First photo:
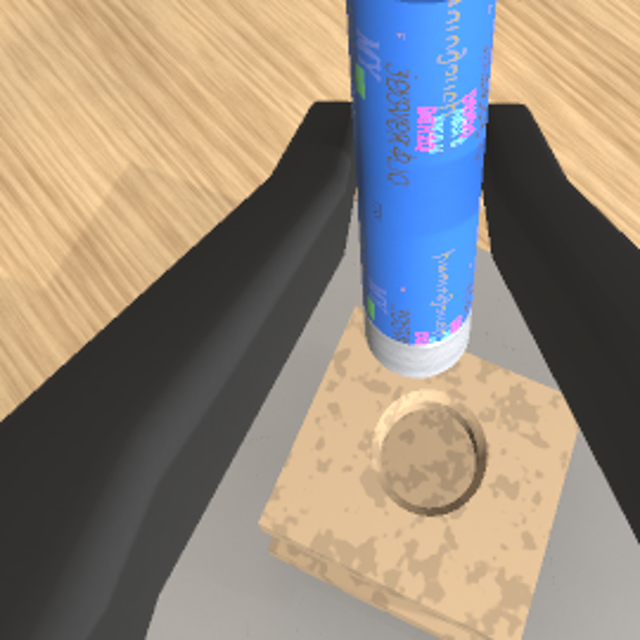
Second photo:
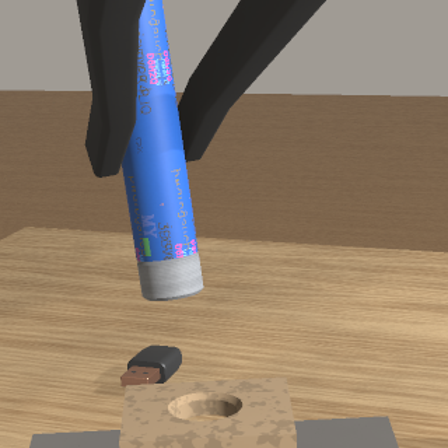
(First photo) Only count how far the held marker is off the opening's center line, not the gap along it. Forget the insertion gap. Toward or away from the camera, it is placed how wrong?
Too far away from the camera
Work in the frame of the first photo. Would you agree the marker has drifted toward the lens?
No
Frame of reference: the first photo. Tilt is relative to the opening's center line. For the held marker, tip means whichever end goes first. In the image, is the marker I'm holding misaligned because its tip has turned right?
Yes
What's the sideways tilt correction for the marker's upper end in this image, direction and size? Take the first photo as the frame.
Right, 3°
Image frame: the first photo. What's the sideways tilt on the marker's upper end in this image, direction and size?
Left, 3°
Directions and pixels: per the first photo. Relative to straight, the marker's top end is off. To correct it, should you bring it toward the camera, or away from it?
toward
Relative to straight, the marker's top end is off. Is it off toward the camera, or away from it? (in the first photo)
away
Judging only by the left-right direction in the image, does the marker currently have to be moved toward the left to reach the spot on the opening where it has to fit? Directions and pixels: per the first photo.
No
